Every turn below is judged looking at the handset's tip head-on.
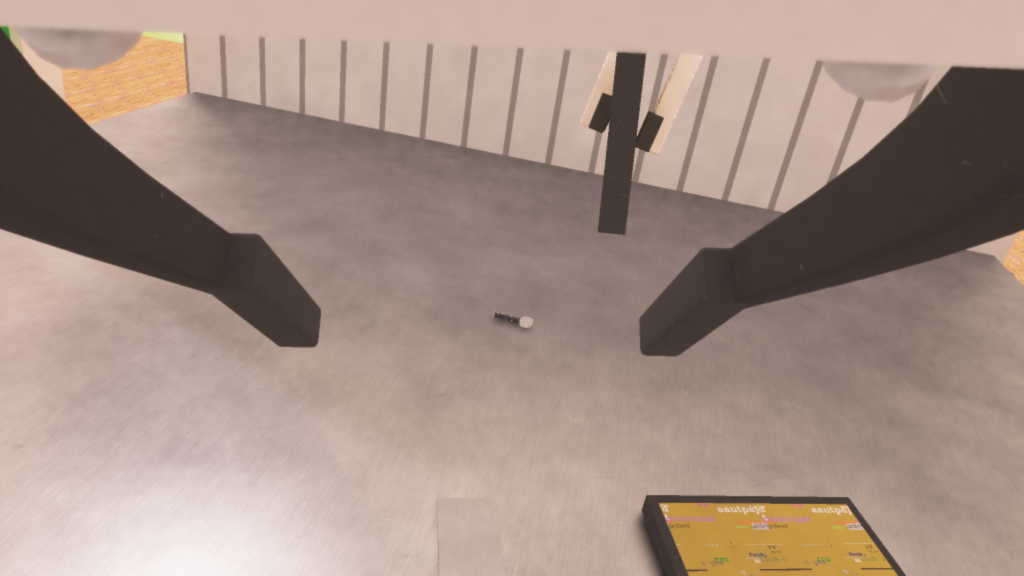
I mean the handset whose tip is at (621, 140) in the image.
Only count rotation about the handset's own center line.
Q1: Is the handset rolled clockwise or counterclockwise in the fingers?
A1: counterclockwise
